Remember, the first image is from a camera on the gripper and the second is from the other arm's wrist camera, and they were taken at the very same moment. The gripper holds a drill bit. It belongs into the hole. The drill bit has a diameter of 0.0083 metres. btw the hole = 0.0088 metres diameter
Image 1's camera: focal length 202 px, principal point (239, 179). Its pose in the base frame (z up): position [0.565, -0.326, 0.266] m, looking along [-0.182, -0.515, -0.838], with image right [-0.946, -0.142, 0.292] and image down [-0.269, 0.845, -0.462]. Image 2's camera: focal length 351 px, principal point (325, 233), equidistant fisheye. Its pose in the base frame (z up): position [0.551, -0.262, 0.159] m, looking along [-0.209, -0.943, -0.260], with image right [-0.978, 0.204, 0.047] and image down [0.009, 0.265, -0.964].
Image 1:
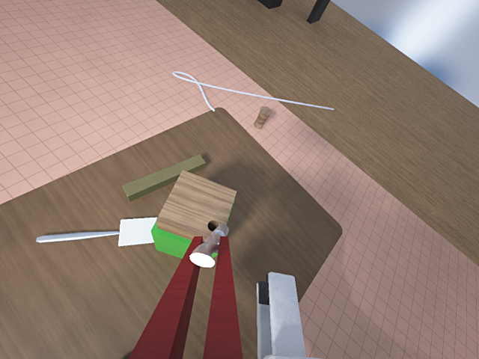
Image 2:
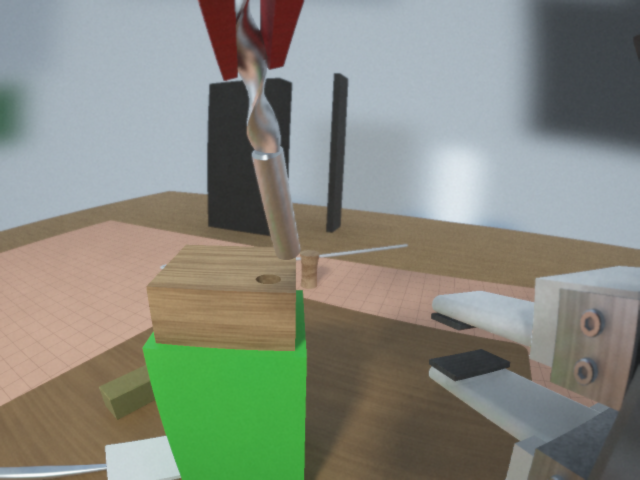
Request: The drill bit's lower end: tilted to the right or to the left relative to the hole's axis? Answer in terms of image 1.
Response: Right

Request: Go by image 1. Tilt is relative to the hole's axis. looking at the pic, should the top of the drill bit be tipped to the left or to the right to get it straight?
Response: right

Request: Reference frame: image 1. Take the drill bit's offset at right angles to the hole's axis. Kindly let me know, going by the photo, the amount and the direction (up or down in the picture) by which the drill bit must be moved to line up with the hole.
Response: Up, 5.3 mm

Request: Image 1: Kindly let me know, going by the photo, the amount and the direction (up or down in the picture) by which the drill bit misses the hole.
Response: Down, 5.3 mm

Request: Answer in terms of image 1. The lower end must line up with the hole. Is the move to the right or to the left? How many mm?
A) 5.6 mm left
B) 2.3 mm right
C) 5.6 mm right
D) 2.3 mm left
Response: A

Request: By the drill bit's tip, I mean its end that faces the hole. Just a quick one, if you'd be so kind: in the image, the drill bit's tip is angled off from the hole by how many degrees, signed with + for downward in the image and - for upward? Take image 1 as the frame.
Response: -21°

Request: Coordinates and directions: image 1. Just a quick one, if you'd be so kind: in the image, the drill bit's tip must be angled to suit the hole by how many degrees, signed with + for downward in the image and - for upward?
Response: +21°
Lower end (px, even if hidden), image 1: (223, 229)
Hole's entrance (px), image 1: (213, 225)
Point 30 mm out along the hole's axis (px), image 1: (221, 213)
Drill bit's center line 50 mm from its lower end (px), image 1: (214, 241)
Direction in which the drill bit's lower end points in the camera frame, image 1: [0.00, 0.13, 0.99]
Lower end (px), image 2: (288, 252)
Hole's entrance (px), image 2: (268, 279)
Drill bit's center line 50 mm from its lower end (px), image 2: (258, 104)
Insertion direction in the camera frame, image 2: [-0.05, 0.96, 0.26]
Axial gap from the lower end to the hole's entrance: 10.9 mm
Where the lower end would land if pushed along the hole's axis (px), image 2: (287, 283)
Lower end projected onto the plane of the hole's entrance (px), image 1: (219, 233)

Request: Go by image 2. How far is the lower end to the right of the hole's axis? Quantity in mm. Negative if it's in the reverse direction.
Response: 6.7

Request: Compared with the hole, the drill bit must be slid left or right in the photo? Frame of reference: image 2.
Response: Left
